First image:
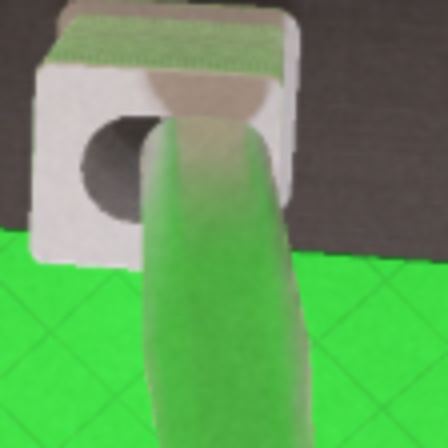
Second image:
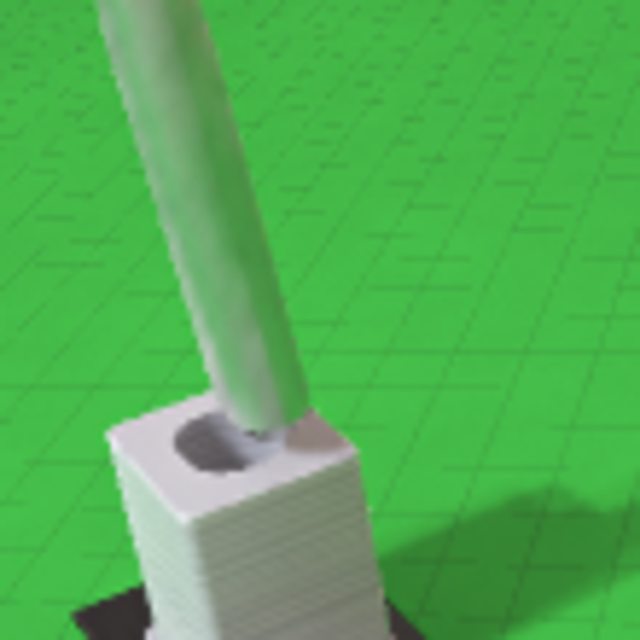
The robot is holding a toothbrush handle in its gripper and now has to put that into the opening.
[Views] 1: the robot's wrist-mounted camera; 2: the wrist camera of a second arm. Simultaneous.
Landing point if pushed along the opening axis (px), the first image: [206, 141]
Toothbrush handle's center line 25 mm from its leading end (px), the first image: [212, 227]
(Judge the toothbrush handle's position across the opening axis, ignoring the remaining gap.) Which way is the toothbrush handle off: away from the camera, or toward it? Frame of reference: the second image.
toward
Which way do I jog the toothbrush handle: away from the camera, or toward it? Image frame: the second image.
away
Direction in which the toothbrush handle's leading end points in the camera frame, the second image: [0.16, 0.79, 0.59]
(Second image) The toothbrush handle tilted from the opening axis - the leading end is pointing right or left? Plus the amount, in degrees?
Right, 4 degrees
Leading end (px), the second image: [270, 421]
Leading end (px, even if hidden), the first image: [204, 148]
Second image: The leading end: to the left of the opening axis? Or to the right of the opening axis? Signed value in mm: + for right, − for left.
6.1
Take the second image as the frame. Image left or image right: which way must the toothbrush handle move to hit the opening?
Image left
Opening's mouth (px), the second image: [228, 439]
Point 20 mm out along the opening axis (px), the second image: [200, 311]
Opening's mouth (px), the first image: [154, 171]
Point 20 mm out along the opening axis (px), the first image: [140, 214]
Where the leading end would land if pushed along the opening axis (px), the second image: [275, 446]
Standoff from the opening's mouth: 4.0 mm
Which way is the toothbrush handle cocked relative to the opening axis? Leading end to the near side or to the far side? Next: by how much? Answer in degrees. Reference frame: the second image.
Far side, 7 degrees
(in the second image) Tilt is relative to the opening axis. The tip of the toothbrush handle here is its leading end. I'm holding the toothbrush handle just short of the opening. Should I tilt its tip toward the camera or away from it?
Toward the camera.
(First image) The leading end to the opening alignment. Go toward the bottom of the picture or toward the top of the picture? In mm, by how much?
Down, 4.1 mm
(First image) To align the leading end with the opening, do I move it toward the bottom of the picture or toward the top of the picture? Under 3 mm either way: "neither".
Down
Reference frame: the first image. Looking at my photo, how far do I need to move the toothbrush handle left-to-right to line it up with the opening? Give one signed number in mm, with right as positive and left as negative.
-6.5 mm
